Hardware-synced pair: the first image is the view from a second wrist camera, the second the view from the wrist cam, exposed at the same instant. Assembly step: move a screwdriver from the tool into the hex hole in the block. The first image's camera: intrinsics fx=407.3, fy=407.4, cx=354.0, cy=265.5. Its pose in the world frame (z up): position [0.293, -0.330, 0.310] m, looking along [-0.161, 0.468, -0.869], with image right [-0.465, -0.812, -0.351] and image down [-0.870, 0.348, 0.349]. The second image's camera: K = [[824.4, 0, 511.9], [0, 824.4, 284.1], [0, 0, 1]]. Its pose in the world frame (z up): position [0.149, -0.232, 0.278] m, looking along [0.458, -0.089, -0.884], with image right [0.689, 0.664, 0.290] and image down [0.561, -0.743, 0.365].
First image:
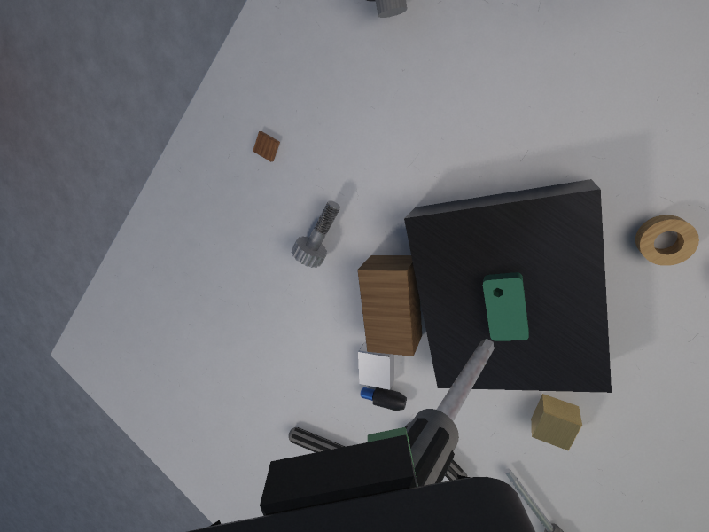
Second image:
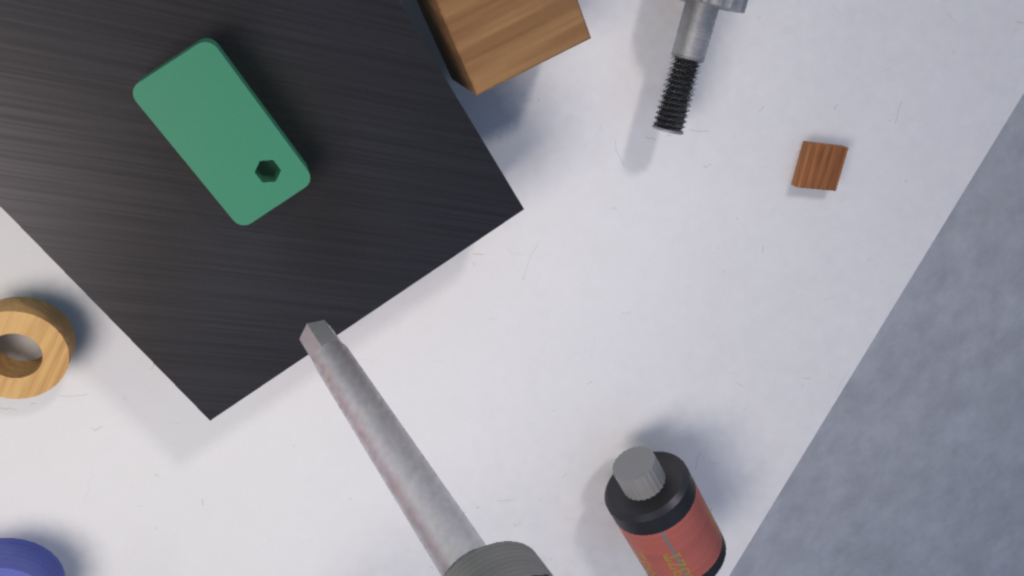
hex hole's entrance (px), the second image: (267, 171)
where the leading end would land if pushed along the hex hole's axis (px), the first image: (496, 276)
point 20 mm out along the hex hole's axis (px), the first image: (496, 305)
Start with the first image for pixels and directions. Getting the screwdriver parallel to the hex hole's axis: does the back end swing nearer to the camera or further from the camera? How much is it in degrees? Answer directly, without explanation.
further, 6°
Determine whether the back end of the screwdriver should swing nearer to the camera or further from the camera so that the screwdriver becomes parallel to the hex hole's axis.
further
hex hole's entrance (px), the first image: (497, 292)
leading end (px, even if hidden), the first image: (487, 344)
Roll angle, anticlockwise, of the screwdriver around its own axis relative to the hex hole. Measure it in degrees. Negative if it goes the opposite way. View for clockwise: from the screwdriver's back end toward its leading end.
0
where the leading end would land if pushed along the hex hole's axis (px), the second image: (291, 205)
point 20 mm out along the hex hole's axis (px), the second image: (270, 190)
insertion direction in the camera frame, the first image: [0.35, -0.35, 0.87]
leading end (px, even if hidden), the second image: (316, 334)
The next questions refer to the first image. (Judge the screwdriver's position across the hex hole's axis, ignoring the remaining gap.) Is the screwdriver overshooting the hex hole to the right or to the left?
left
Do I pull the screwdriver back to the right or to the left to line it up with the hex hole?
right
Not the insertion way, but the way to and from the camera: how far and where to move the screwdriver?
11 mm farther from the camera
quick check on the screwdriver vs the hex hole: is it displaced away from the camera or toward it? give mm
toward the camera, 11 mm
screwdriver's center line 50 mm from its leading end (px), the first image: (456, 396)
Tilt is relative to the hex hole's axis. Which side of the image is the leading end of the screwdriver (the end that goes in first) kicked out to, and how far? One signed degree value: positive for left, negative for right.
-10°
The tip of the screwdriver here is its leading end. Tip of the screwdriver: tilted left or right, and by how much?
Right by 10°
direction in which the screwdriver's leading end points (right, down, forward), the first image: [0.51, -0.22, 0.83]
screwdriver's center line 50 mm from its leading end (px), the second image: (415, 486)
